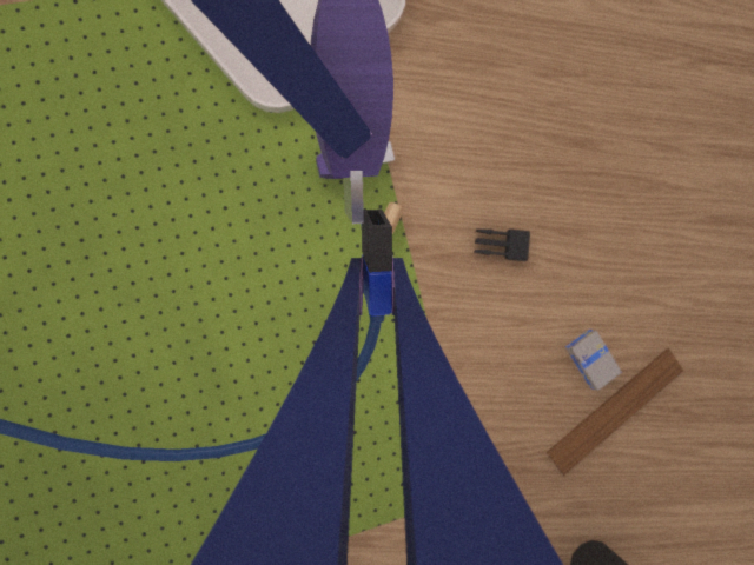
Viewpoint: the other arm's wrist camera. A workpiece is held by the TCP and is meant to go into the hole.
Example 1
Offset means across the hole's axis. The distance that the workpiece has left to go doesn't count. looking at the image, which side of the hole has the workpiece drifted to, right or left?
left
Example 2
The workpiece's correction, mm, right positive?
7 mm
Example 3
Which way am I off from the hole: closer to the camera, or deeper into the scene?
Closer to the camera.
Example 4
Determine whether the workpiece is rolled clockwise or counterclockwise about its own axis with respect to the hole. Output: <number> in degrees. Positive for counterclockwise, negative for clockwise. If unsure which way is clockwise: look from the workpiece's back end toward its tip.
4
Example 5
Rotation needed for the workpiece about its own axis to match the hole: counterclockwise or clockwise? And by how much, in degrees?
Clockwise, 4°
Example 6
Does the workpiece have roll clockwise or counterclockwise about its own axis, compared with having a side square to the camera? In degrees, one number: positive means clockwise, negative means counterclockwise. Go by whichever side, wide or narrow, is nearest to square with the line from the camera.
-9
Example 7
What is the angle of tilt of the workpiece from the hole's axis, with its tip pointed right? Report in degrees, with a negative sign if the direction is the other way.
0
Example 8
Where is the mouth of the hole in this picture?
(375, 217)
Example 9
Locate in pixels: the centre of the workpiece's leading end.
(353, 218)
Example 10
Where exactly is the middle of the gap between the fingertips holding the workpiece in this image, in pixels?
(353, 138)
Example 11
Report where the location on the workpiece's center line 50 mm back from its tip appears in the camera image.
(346, 31)
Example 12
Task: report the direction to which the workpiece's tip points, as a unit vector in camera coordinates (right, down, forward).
[0.02, 0.93, 0.36]
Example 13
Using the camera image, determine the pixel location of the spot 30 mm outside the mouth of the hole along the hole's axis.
(374, 113)
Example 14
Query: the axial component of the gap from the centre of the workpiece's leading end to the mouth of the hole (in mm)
1 mm
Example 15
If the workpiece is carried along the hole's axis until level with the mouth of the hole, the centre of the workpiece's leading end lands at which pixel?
(354, 220)
